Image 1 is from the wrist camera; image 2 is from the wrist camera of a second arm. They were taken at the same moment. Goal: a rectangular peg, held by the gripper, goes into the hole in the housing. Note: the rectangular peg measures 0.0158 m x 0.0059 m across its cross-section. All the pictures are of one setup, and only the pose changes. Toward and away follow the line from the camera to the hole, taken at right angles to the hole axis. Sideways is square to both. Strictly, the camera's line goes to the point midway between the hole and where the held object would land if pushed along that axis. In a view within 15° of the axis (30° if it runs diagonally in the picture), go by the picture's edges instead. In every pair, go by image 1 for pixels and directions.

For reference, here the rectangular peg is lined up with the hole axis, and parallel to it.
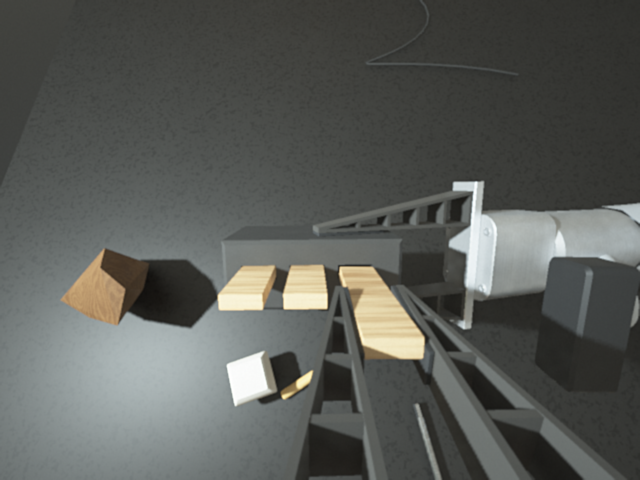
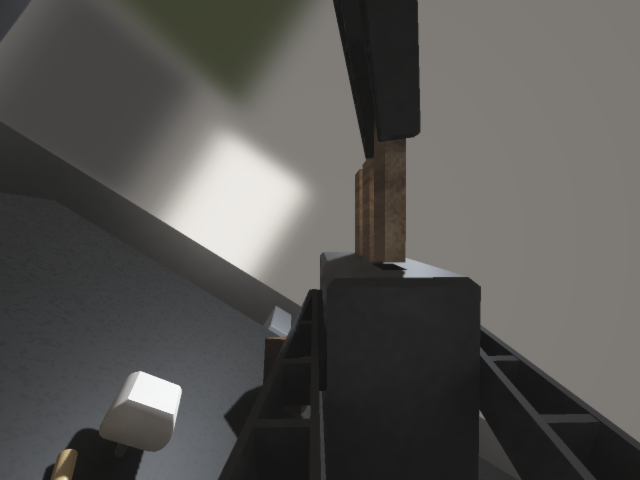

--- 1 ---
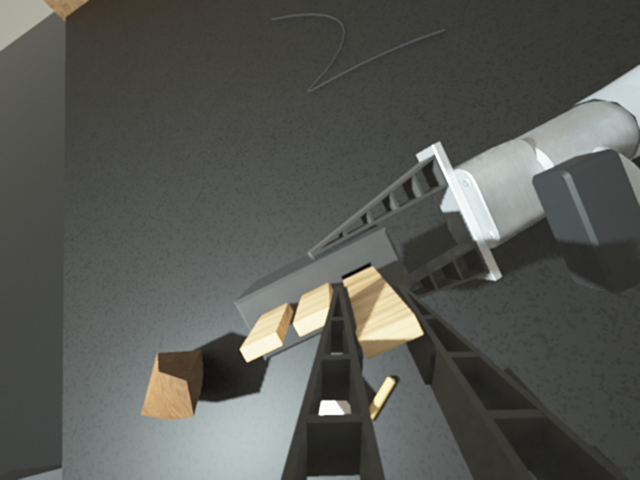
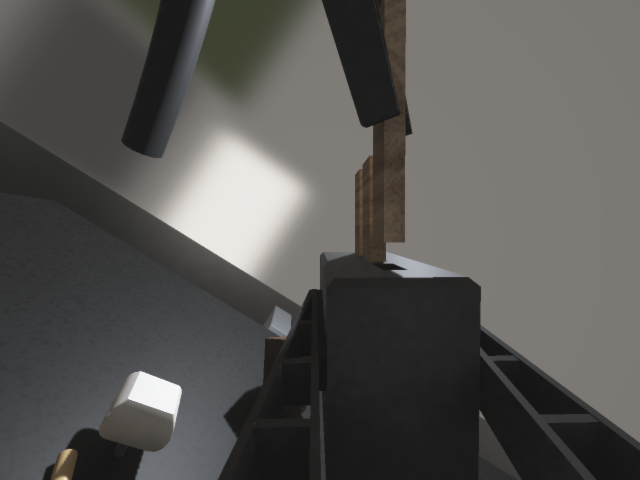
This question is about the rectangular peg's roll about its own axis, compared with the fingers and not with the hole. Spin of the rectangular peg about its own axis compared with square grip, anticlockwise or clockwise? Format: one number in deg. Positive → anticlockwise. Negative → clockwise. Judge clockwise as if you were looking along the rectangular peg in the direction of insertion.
26

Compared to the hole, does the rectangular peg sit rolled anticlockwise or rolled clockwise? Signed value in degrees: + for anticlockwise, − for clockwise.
0

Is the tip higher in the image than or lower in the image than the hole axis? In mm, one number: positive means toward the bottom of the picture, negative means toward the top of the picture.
0.2

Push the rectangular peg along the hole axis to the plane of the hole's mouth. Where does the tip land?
x=358, y=275

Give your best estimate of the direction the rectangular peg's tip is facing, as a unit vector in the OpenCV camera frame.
[0.02, -0.09, 1.00]
